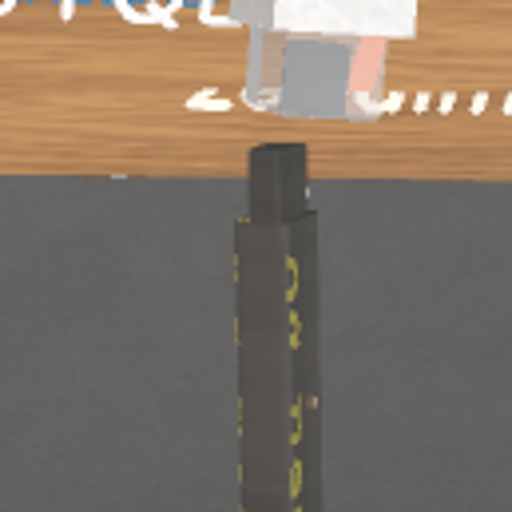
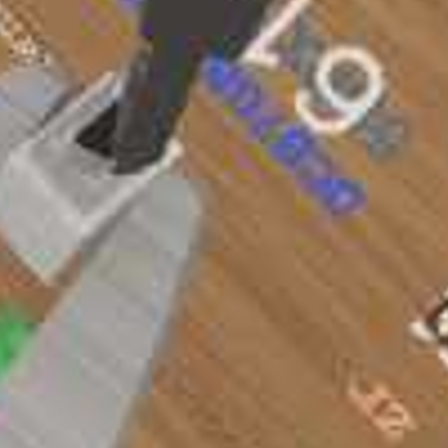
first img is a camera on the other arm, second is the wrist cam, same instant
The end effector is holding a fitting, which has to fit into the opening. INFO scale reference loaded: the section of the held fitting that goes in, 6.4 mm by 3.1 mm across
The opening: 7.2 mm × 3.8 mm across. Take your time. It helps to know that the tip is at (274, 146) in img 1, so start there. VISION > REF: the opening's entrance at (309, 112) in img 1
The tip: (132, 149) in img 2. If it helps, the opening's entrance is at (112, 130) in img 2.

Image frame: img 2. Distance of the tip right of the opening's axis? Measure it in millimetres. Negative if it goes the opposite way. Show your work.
Tip at (132, 149), opening at (112, 130)
Gap along the axis ≈ 2.7 mm
Pushed straight in, it lands at (125, 158)
Its miss has a component of 11.5 px right
Scale that way ≈ 10.37 px/mm
Offset = 11.5 / 10.37 = 1.1 mm
Answer: 1.1

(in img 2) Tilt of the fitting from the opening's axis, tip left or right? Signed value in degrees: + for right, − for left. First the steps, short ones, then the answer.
Tip at (132, 149)
20 mm back along its center line: (171, 52)
If it were straight, that would be at (189, 70)
The difference has a component of 16.7 px left
At about 11.54 px/mm, that's 16.7 / 11.54 = 1.4 mm
Its tail end leans asin(1.4 / 20) = 4° that way, so its tip points right
Answer: 4

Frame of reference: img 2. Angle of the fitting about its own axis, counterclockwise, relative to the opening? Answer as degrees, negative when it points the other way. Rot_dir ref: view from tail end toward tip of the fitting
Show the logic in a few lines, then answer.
Across its tip, its midline runs from (116, 145) to (148, 152)
Matched to the opening, that would run from (120, 137) to (144, 160)
So it's rolled about 36° counterclockwise
Answer: 36

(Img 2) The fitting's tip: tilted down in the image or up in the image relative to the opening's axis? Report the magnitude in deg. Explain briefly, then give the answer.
Tip at (132, 149)
20 mm back along its center line: (171, 52)
If it were straight, that would be at (189, 70)
The difference has a component of 17.5 px up in the image
At about 11.0 px/mm, that's 17.5 / 11.0 = 1.6 mm
Its tail end leans asin(1.6 / 20) = 5° that way, so its tip points down in the image
Answer: Down, 5°

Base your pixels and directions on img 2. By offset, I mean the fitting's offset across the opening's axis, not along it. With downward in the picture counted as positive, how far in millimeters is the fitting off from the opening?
+2.8 mm

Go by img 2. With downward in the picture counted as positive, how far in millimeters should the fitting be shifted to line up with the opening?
-2.8 mm
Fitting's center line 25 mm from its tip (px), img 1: (281, 459)
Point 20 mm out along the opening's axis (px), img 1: (287, 363)
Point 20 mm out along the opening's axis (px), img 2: (166, 51)
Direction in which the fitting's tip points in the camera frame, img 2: [-0.05, 0.41, 0.91]
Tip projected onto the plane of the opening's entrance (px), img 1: (277, 111)

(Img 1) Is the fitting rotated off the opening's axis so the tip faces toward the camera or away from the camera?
Toward

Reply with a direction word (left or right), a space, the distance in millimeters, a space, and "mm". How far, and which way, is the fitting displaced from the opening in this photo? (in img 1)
left 2.4 mm

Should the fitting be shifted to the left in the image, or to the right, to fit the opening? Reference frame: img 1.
It should be shifted to the right.
